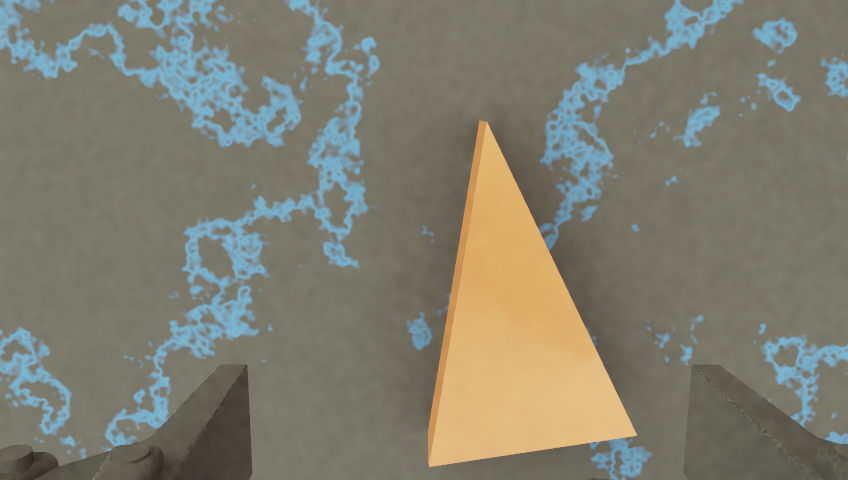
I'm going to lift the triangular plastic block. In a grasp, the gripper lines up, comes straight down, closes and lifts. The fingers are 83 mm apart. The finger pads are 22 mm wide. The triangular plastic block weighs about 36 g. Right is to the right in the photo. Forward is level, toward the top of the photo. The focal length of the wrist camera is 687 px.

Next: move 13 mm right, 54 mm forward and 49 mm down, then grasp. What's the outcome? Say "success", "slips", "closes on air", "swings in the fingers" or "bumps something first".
success
